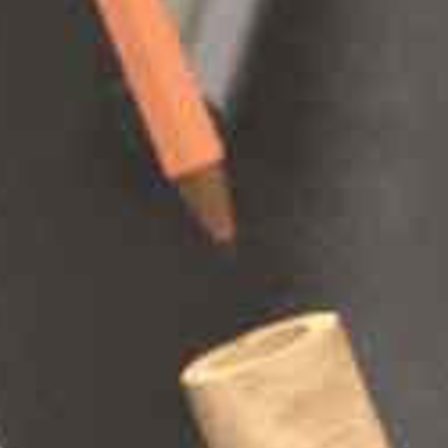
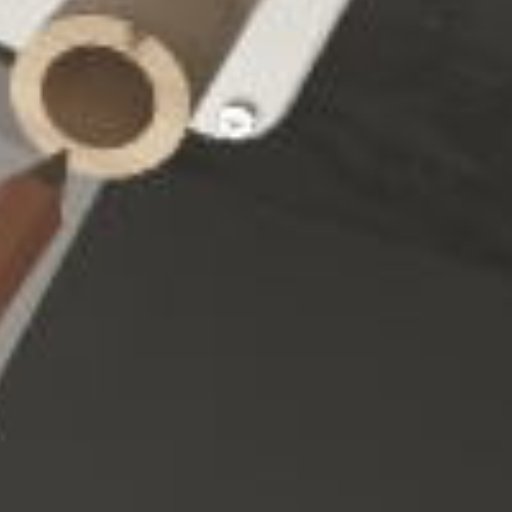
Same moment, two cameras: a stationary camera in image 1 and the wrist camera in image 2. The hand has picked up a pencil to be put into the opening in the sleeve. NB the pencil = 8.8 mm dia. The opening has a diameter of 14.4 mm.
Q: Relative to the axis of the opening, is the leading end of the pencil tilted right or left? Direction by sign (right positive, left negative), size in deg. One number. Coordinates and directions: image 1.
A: 0.0

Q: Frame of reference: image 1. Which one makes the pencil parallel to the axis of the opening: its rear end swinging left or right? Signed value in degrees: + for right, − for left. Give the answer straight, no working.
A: 0.0

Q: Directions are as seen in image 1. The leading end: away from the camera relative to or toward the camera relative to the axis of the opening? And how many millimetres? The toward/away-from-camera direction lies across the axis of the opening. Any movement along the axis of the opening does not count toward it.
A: toward, 1.2 mm

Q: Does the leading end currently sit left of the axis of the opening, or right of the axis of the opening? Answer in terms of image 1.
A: right

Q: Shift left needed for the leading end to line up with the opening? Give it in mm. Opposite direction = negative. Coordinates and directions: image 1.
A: 1.1

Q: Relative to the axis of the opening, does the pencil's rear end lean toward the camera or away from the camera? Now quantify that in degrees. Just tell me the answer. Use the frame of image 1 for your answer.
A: 0.0°

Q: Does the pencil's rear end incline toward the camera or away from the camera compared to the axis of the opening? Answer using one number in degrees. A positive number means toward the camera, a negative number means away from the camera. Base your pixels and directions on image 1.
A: 0.0
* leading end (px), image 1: x=235, y=263
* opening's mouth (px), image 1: x=259, y=347
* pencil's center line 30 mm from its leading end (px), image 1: x=151, y=51
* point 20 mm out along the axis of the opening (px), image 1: x=204, y=207
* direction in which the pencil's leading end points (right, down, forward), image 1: [0.37, 0.93, 0.07]
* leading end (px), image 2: x=66, y=150
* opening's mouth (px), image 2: x=97, y=97
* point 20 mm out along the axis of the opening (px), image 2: x=44, y=169
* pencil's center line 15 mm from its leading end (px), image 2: x=23, y=209
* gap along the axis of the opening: 11.8 mm
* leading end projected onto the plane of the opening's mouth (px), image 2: x=95, y=109
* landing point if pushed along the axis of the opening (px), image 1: x=267, y=346
